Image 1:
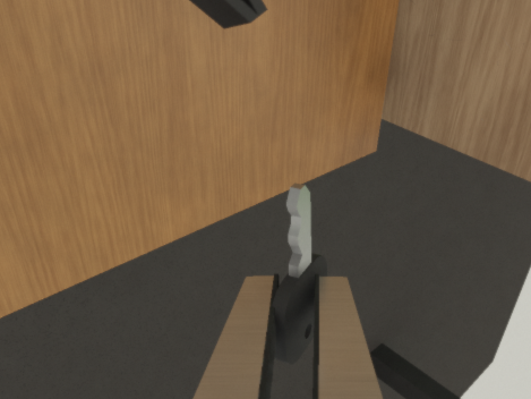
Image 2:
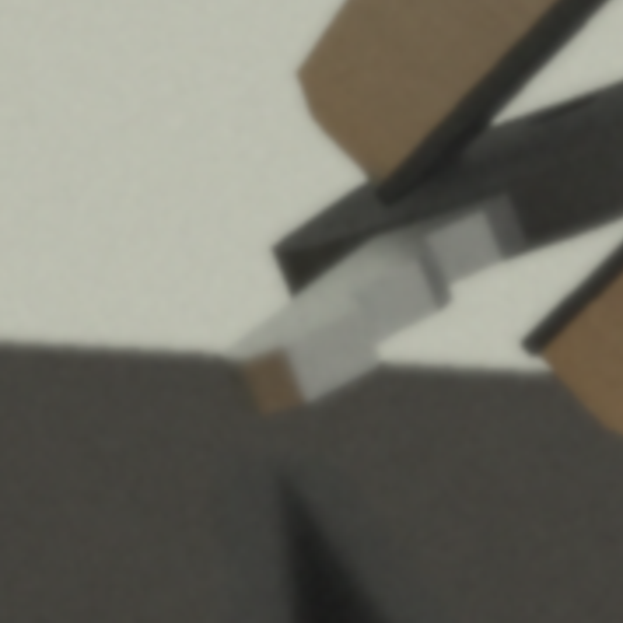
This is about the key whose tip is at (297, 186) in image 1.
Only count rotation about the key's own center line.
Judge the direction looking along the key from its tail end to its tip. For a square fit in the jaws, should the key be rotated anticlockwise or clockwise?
Clockwise
